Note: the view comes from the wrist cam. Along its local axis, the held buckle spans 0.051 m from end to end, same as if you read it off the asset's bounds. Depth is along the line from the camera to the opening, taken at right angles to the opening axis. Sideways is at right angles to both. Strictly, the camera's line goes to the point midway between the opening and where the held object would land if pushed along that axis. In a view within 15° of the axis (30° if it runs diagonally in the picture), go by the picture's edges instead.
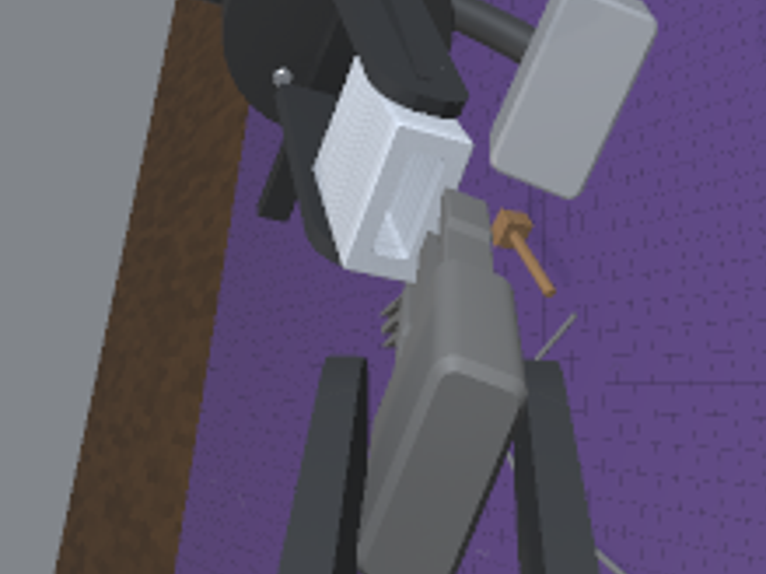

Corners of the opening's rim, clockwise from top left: (410, 150), (447, 159), (407, 260), (370, 253)
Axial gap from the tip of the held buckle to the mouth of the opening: 29.5 mm
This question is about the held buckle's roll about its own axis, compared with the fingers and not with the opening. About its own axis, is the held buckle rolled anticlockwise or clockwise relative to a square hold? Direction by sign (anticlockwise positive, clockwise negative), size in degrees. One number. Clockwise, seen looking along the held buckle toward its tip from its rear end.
-20.5
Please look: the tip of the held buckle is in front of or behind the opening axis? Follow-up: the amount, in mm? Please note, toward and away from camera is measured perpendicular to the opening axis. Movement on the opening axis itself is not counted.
8.6 mm in front
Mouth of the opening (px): (409, 206)
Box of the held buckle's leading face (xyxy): [401, 186, 487, 311]
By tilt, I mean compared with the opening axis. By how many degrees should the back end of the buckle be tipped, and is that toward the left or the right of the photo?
11.9°, toward the right.
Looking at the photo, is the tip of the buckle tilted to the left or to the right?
To the right.
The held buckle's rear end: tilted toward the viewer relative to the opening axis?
Yes
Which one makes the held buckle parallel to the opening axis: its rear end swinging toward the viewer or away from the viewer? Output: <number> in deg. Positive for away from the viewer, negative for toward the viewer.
+12.8
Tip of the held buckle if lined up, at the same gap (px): (454, 299)
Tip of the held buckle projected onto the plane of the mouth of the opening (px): (400, 163)
